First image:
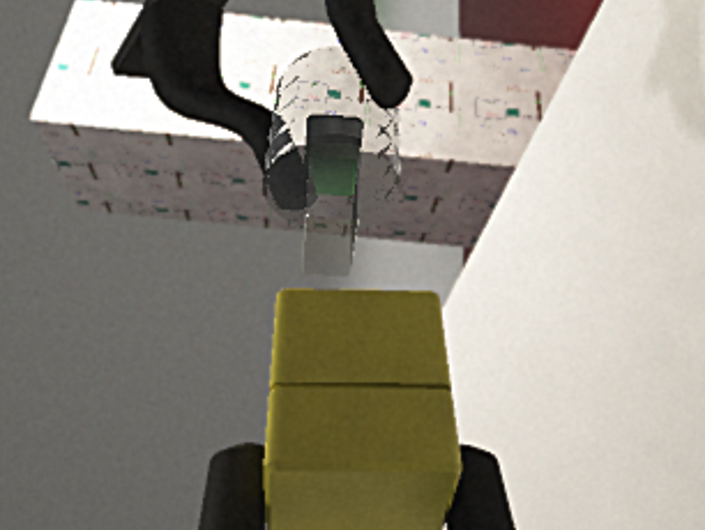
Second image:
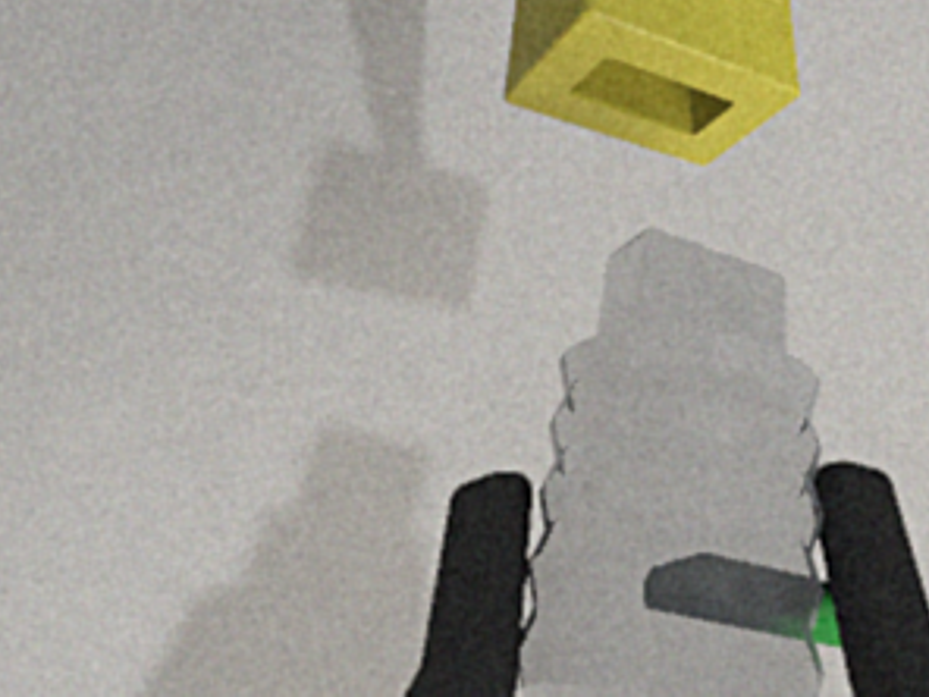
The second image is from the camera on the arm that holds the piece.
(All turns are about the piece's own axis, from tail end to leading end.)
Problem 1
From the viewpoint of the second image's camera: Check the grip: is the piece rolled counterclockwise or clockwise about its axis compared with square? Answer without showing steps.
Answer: clockwise
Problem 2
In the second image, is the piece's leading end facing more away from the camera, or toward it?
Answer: away
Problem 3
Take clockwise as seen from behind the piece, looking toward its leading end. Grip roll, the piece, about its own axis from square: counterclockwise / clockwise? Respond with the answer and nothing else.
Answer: clockwise
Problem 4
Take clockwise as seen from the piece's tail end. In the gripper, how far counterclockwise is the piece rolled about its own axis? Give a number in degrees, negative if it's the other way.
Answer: -29
